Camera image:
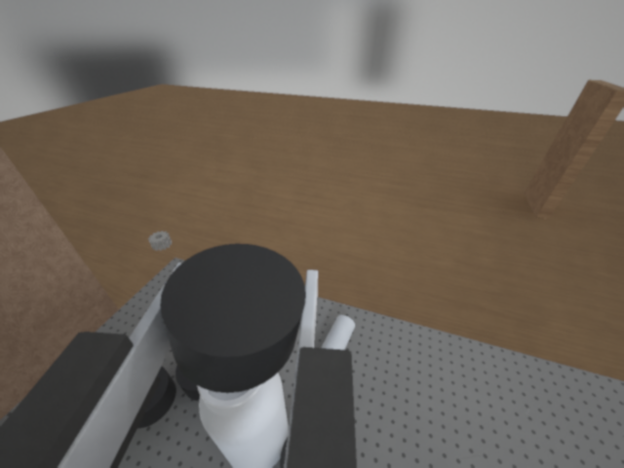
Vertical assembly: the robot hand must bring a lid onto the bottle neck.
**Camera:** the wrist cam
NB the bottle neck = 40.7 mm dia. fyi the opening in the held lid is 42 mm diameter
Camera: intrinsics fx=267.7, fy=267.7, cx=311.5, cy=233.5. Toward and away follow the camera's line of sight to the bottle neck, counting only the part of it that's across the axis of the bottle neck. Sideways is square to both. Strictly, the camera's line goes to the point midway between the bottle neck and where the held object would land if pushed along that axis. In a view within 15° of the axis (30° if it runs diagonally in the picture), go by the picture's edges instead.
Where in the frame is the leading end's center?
(238, 329)

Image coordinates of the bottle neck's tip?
(232, 369)

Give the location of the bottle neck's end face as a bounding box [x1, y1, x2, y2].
[198, 339, 264, 406]

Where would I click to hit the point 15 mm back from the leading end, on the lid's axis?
(238, 306)

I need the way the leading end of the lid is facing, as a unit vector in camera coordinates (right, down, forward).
[-0.17, 0.77, 0.61]

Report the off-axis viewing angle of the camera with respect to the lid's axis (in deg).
32

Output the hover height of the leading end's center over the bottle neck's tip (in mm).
70

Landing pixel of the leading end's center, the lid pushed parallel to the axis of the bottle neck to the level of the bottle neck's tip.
(259, 400)

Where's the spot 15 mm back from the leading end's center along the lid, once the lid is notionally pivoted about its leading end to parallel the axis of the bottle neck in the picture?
(231, 305)

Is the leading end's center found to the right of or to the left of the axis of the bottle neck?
right

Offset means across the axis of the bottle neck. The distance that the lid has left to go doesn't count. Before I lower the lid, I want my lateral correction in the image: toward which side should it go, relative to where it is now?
The left.

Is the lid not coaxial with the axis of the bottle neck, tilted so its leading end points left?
yes

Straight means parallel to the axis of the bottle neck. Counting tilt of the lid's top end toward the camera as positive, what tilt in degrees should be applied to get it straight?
-5°

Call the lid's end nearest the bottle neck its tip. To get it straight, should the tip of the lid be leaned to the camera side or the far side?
Lean it 5° to the camera side.

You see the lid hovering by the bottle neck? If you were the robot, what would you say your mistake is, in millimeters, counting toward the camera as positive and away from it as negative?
+23 mm

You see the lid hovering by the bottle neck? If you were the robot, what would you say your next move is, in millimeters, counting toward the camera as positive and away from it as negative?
-23 mm

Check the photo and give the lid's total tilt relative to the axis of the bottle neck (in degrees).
10
